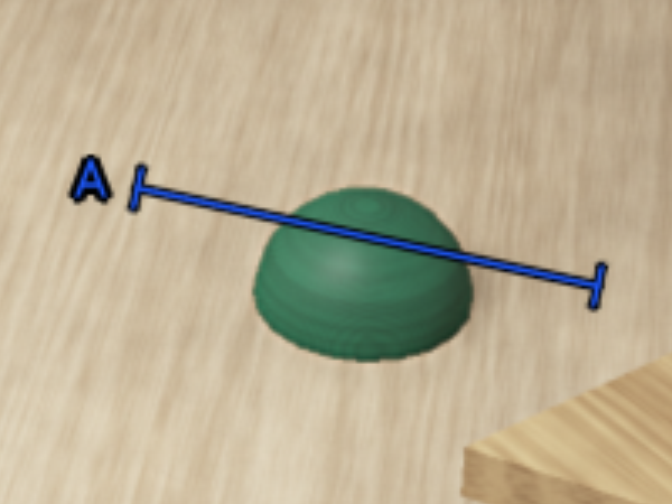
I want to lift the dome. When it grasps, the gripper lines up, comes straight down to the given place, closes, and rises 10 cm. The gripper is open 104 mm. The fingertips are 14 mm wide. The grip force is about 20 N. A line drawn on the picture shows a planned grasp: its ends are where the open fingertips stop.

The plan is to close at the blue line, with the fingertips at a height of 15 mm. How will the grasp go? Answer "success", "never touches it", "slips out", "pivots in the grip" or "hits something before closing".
slips out
